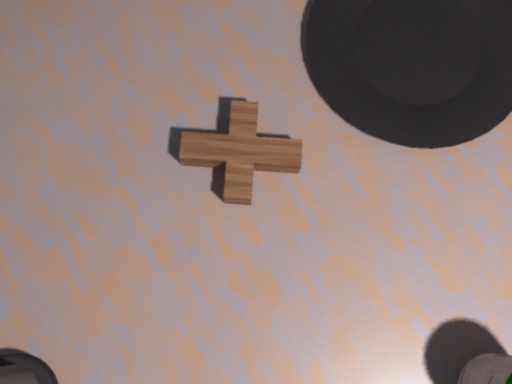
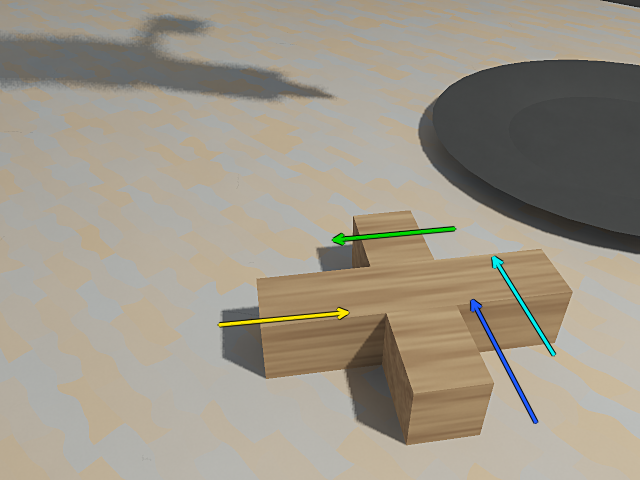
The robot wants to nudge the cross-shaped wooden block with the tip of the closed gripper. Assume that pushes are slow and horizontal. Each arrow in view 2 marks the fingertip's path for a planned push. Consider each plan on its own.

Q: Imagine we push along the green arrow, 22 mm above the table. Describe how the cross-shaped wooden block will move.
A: It slides, and turns counterclockwise by about 40° (seen from above).

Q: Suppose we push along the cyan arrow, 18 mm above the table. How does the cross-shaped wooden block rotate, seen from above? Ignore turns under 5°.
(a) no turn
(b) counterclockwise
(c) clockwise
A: b

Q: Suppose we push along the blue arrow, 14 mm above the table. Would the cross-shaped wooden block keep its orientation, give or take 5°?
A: No
